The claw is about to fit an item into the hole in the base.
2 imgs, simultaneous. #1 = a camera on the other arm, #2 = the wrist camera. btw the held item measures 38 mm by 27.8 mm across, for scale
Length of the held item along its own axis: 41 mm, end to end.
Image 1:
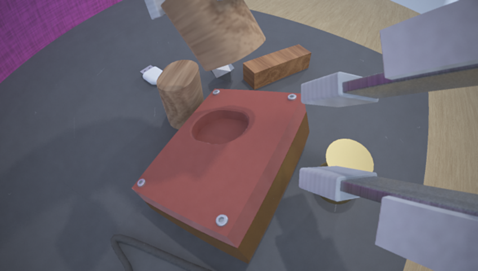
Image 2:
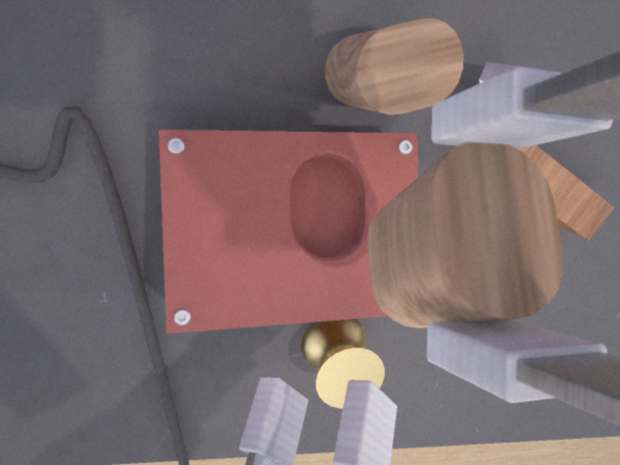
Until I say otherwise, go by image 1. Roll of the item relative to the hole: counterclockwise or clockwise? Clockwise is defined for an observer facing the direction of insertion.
clockwise
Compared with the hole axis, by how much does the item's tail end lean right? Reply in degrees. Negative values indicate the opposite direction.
-11
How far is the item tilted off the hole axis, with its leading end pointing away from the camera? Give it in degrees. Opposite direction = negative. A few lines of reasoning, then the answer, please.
If it were straight, the item would be seen about 68° from end-on
It's seen about 78° from end-on
Its tail end leans 78 - 68 = 10° away from the camera, so its leading end points toward the camera
So: -10
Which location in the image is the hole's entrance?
(218, 124)
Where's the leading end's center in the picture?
(233, 53)
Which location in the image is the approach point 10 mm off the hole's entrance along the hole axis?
(212, 112)
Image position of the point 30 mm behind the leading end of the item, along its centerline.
(202, 4)
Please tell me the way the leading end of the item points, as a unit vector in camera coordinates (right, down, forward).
[0.50, 0.71, 0.49]
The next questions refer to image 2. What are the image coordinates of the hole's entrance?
(329, 205)
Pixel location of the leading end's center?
(414, 261)
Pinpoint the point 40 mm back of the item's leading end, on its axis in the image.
(495, 226)
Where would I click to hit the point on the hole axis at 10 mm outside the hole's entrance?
(336, 204)
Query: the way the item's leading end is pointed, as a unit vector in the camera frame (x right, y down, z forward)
[-0.20, 0.24, 0.95]
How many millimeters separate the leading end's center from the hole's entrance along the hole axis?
39.8 mm
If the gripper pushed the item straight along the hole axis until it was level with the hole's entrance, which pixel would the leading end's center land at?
(367, 253)
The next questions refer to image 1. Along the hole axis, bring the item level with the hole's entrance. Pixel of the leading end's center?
(254, 112)
